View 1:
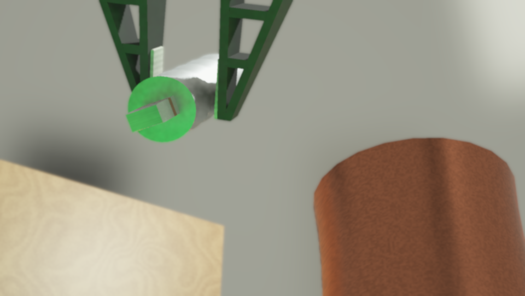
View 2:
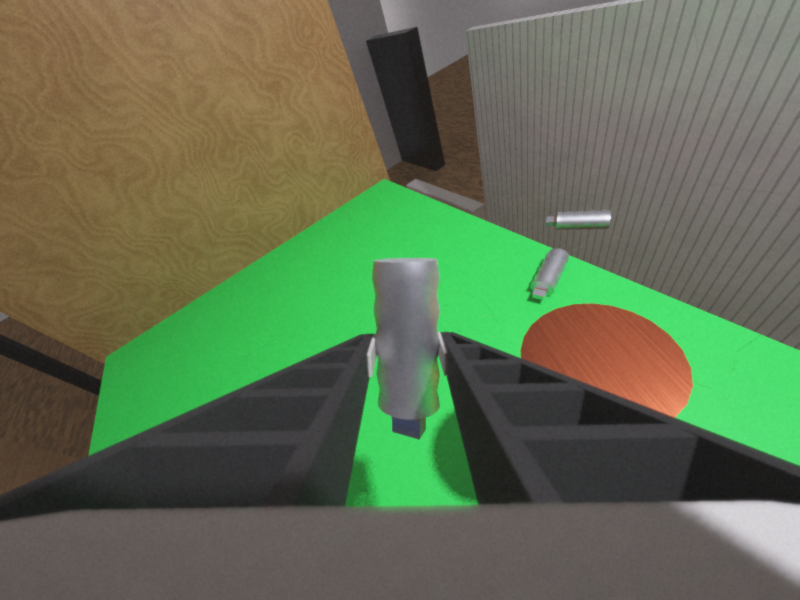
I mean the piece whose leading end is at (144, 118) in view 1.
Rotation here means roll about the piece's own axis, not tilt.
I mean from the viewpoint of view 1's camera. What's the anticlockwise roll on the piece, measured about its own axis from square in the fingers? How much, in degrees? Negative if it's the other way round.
26
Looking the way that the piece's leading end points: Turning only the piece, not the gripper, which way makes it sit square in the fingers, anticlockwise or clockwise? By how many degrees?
Anticlockwise, 26°
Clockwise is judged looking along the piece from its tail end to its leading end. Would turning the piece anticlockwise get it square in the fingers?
Yes
